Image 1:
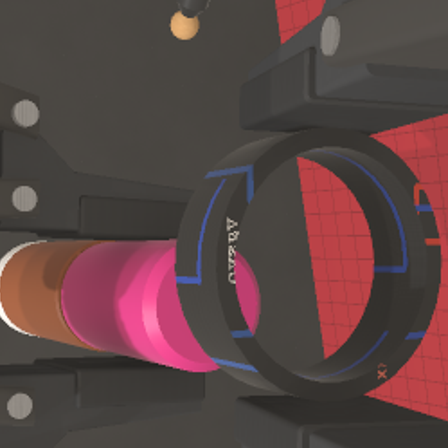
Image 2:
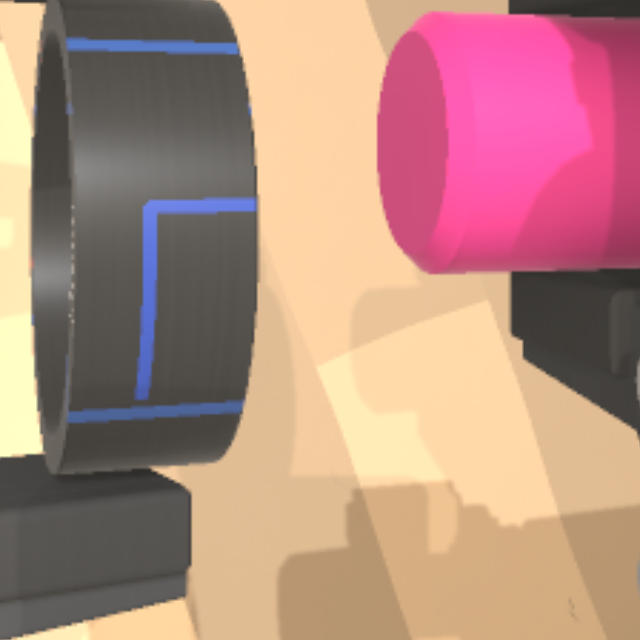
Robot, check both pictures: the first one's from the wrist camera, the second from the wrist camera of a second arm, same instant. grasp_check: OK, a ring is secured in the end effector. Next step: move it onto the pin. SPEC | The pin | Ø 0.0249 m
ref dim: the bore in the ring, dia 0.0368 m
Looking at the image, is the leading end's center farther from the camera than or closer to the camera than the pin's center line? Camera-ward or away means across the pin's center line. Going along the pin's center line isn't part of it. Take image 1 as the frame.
farther
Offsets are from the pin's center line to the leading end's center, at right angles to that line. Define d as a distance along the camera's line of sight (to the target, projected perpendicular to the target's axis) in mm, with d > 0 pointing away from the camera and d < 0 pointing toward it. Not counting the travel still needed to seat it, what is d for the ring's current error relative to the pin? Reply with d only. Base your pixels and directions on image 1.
5
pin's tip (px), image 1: (207, 306)
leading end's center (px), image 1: (287, 264)
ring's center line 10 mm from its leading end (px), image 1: (320, 264)
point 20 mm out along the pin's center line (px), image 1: (263, 311)
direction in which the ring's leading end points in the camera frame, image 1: [-0.46, -0.03, 0.89]
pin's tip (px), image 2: (409, 142)
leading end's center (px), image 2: (208, 228)
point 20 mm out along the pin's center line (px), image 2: (197, 142)
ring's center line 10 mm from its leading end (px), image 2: (98, 230)
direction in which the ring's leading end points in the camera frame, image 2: [0.93, 0.00, 0.36]
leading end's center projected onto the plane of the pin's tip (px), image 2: (391, 225)
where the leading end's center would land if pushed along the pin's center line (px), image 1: (235, 263)
